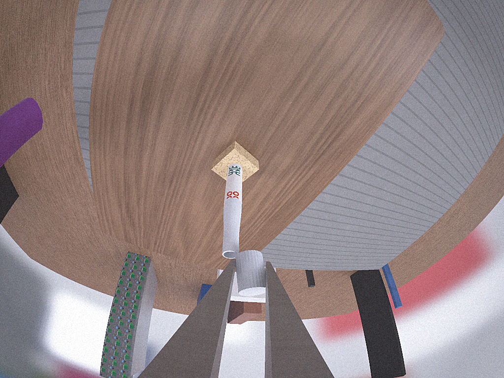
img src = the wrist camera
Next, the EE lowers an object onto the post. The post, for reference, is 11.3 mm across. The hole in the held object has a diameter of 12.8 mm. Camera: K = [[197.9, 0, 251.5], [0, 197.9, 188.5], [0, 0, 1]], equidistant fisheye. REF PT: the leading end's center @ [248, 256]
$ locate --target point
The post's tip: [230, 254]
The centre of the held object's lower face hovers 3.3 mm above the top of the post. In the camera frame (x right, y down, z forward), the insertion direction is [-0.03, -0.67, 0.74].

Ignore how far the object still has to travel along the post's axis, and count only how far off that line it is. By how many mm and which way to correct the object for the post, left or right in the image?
12 mm left
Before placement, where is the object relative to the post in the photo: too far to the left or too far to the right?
It's too far to the right.
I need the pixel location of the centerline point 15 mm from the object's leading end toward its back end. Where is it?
[251, 277]
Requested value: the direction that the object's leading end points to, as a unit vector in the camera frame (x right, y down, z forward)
[-0.13, -0.68, 0.72]
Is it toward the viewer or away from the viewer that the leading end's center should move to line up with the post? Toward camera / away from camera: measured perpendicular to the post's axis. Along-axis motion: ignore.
Away
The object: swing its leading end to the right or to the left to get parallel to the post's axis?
Right
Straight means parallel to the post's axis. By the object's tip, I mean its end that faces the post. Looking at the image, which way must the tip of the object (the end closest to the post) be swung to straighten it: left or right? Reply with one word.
right
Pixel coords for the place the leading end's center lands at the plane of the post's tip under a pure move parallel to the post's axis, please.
[248, 252]
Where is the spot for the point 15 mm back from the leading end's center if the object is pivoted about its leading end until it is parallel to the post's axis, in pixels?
[249, 277]
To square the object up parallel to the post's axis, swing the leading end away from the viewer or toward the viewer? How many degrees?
1° away
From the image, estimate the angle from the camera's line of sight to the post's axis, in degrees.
62
